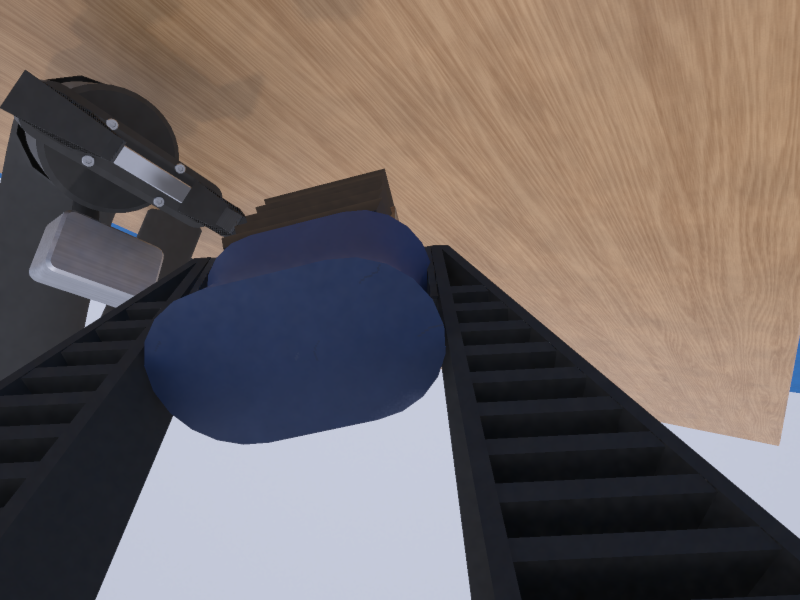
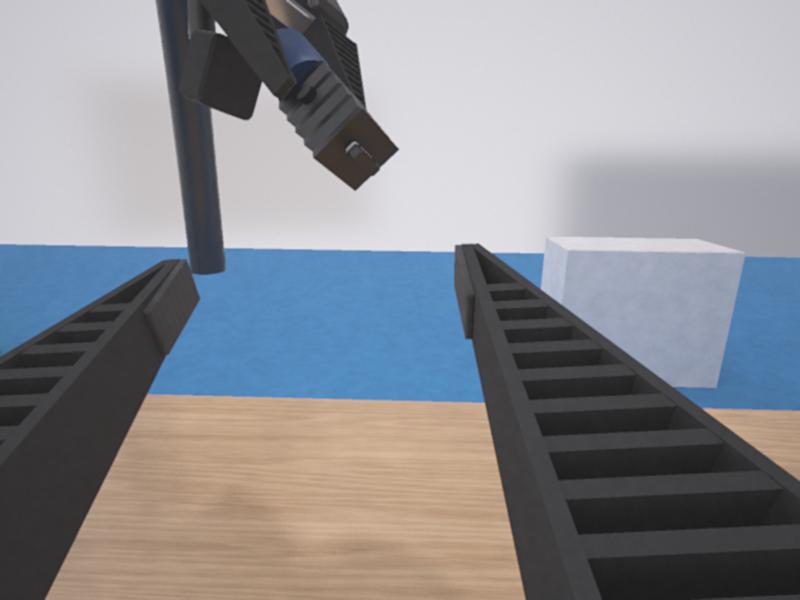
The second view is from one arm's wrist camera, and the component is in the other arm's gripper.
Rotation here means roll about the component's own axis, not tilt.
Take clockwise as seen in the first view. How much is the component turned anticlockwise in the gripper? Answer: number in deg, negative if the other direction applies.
+11
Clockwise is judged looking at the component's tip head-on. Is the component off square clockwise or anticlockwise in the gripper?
clockwise
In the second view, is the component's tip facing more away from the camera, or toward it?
toward
